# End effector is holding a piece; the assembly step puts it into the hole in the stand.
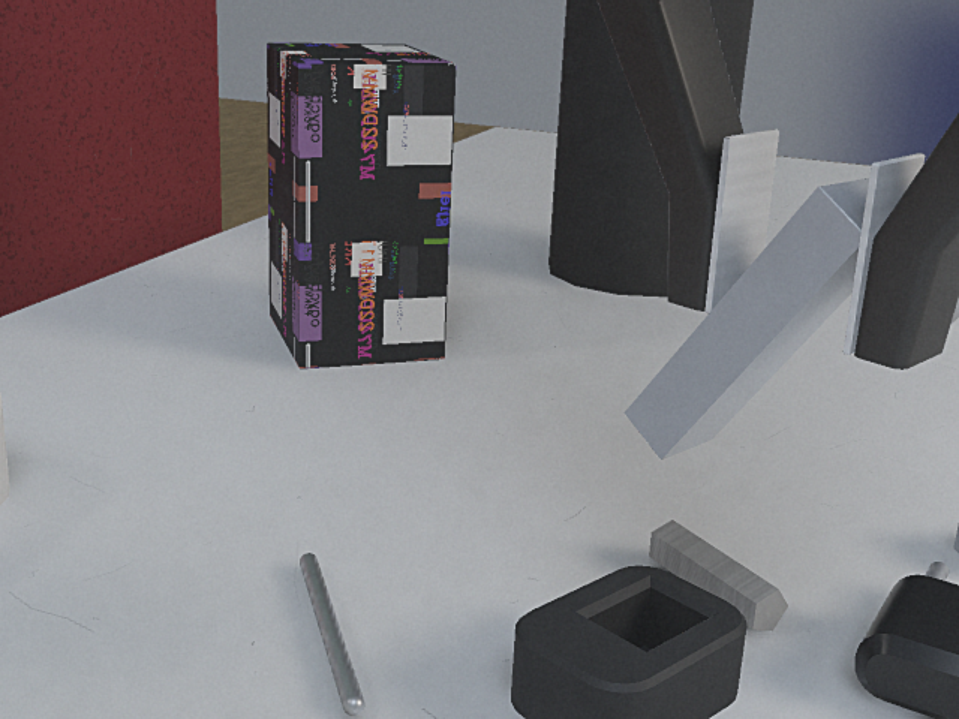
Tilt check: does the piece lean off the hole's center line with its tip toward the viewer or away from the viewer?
Away

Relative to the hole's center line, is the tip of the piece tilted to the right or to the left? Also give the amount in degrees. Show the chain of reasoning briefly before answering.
Tip at [667, 427]
50 mm back along its center line: [841, 235]
If it were straight, that would be at [697, 154]
The difference has a component of 147.9 px to the right
At about 6.28 px/mm, that's 147.9 / 6.28 = 23.6 mm
Its rear end leans asin(23.6 / 50) = 28° that way, so its tip points to the left
Final answer: 28 deg left

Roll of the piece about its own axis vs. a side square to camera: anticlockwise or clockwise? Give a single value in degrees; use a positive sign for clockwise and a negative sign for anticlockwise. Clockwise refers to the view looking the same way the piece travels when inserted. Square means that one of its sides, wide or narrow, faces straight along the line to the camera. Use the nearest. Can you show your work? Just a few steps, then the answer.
Across its tip, its midline runs from [649, 404] to [686, 450]
Square to the camera, that would run from [645, 407] to [690, 447]
So it's rolled about 17° clockwise
Final answer: +17
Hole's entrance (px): [648, 611]
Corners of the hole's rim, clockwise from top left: [586, 612], [651, 580], [710, 611], [645, 645]
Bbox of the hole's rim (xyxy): [586, 580, 710, 645]
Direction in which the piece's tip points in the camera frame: [-0.44, 0.64, 0.63]
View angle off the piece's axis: 54 deg
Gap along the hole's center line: 38.9 mm
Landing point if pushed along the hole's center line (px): [648, 612]
